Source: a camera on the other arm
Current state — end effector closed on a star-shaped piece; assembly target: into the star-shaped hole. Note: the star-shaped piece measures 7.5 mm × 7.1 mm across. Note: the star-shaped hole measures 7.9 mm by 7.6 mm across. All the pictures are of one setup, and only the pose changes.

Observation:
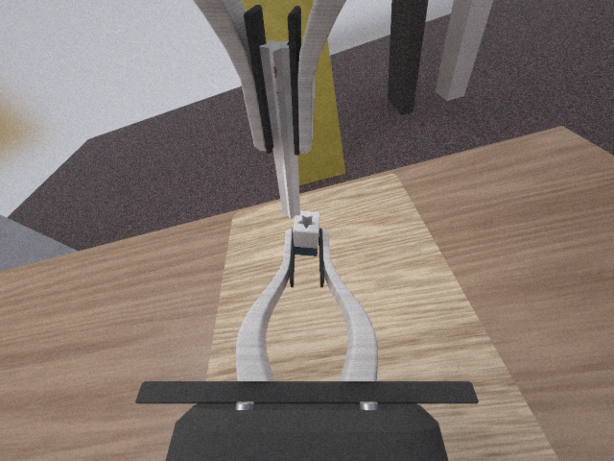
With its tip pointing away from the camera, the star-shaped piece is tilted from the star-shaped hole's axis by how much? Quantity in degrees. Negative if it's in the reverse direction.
0

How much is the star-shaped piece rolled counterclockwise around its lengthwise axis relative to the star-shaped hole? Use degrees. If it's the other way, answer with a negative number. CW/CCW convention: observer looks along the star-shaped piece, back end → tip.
-1

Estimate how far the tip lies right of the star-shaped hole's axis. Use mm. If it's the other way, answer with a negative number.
-6.5

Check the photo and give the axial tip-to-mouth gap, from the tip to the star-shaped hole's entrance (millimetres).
8.5

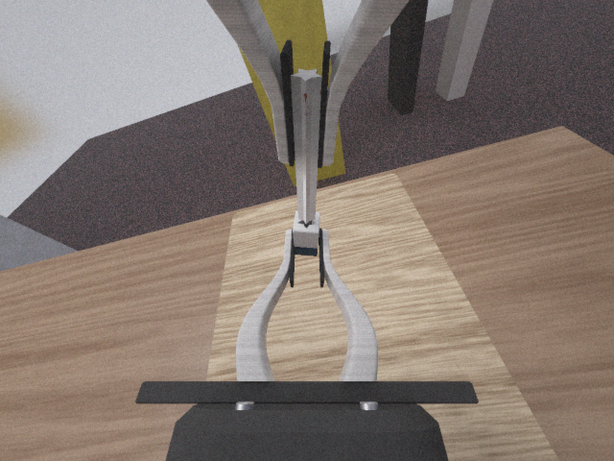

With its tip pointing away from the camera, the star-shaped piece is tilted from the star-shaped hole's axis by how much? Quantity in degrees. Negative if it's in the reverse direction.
0

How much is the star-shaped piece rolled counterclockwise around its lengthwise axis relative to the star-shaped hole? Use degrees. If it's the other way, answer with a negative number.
0

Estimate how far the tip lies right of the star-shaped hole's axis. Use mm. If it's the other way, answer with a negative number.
0.0

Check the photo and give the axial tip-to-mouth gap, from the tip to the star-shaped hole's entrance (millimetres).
2.7

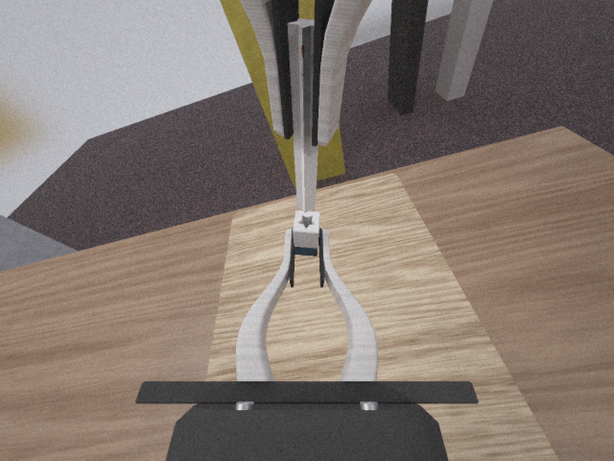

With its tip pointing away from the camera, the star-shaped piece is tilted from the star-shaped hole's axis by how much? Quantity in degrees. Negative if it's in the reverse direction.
0

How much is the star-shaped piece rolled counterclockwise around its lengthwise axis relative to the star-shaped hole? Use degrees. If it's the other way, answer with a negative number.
-7

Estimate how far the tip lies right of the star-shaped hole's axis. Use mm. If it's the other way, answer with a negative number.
-0.1

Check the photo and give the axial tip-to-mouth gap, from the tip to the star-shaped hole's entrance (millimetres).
11.8
